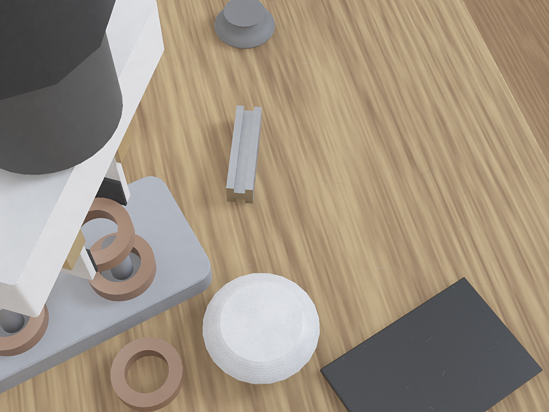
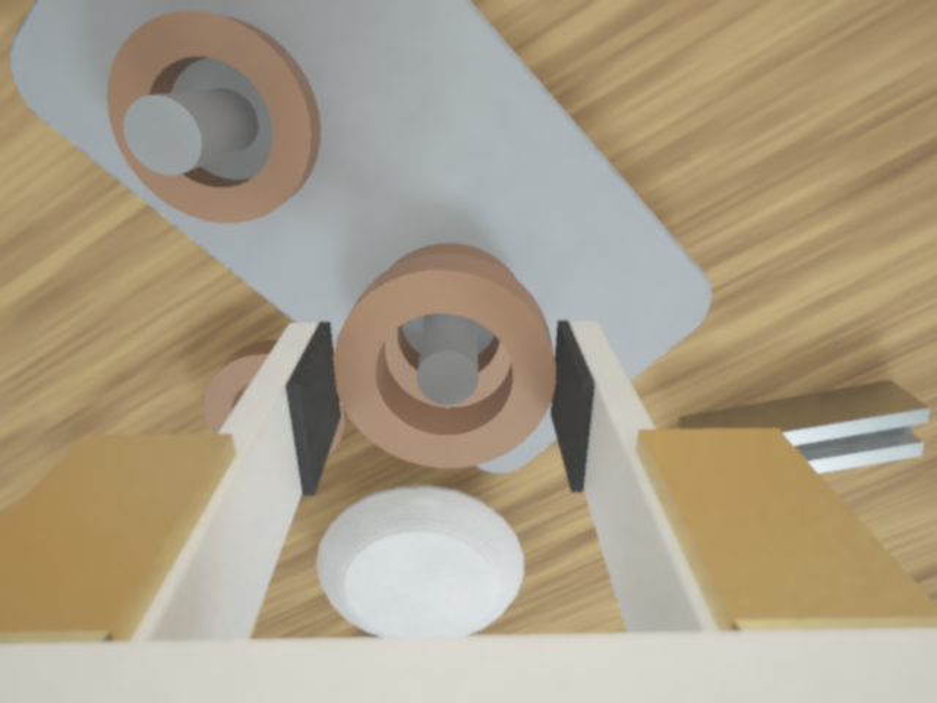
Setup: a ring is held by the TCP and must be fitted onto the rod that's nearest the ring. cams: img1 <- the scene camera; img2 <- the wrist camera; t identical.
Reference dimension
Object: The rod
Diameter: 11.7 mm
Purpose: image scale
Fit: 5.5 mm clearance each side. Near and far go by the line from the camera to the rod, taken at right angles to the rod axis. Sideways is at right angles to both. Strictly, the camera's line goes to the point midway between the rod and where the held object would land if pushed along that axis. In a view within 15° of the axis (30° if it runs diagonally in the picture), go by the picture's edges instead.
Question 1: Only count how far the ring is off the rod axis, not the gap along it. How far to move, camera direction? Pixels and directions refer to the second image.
7.1 mm away from the camera.

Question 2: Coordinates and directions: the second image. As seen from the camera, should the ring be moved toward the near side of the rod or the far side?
far

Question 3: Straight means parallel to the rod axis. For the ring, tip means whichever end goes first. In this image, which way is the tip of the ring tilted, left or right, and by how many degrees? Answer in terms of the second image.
Right, 3 degrees

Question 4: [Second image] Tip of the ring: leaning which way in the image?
Right
